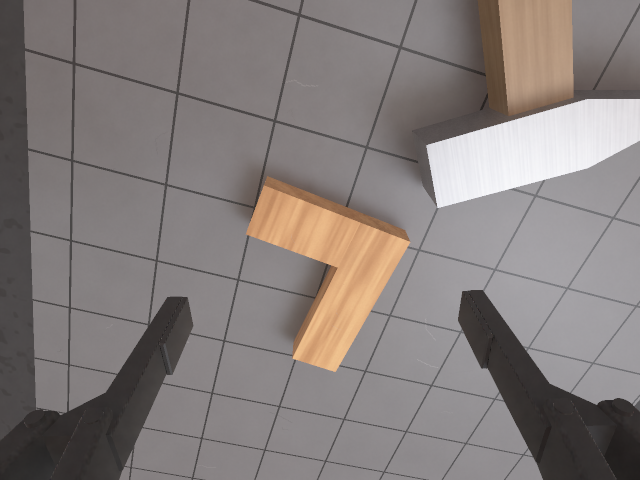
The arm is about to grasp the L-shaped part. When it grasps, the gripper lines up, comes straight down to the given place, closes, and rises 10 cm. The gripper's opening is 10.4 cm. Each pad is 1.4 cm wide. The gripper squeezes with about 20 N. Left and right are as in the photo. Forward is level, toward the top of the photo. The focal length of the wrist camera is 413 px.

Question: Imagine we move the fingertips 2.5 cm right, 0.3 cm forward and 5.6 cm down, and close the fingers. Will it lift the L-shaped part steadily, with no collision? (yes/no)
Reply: no

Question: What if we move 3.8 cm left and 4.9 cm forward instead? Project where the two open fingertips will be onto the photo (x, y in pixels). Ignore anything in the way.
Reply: (56, 191) and (366, 184)

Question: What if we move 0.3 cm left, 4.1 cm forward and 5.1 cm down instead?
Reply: (203, 170) and (432, 165)
